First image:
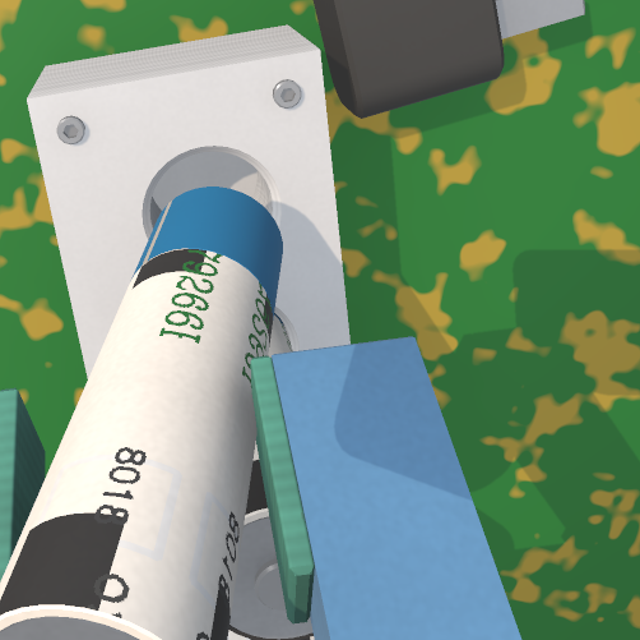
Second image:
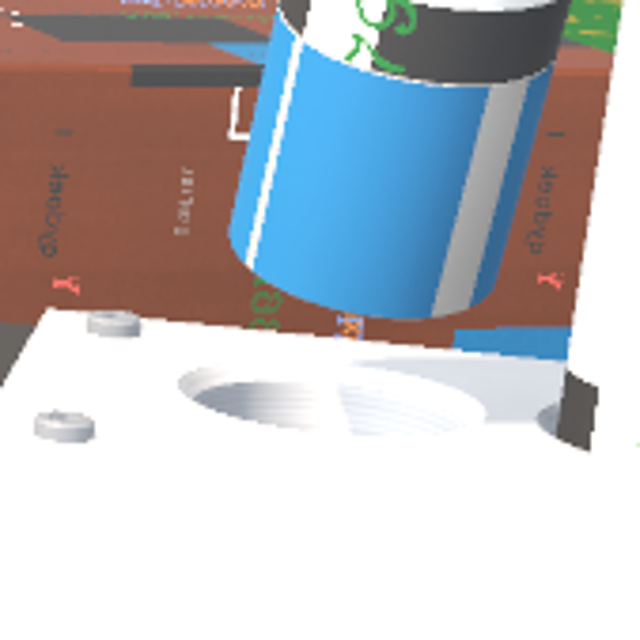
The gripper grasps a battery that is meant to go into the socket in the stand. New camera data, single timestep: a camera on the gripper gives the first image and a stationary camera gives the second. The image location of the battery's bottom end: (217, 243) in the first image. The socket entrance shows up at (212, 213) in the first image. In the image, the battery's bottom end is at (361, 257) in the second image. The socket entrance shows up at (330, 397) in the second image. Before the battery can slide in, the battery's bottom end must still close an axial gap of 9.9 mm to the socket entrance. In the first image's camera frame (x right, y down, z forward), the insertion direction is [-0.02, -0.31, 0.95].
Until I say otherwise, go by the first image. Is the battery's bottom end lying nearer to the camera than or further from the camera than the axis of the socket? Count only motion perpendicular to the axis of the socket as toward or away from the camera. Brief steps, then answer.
The first image: leading end at (217, 243), socket at (212, 213)
The second image: leading end at (361, 257), socket at (330, 397)
Let g be the gap along the axis, d the offset away from the first image's camera, and s the offset to the right in the first image
s ≈ -0.3 mm
In the first image it looks 4.3 mm out along the axis: 0.36 g + 0.93 d = 4.3
In the second image it looks 9.5 mm out along the axis: 0.97 g + 0.02 d + 0.23 s = 9.5
Solving: g = 9.8 mm, d = 0.8 mm
So: Further
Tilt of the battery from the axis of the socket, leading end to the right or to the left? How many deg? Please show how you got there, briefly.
Leading end at (217, 243)
50 mm back along its center line: (136, 529)
If it were straight, that would be at (274, 474)
The difference has a component of 150.2 px to the left
At about 11.65 px/mm, that's 150.2 / 11.65 = 12.9 mm
Its back end leans asin(12.9 / 50) = 15° that way, so its leading end points to the right
So: 15 degrees right
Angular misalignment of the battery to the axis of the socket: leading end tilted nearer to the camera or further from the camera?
Nearer
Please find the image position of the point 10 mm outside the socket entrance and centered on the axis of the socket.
(218, 238)
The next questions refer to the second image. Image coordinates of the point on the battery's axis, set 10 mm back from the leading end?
(394, 122)
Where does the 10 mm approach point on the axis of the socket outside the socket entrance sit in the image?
(349, 254)
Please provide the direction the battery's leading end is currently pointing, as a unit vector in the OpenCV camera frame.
[-0.09, 0.79, 0.61]
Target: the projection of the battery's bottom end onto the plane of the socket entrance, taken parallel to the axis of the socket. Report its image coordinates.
(342, 399)
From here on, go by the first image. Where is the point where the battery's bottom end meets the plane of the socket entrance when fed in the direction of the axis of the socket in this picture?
(211, 218)
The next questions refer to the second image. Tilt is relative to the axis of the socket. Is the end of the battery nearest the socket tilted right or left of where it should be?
left
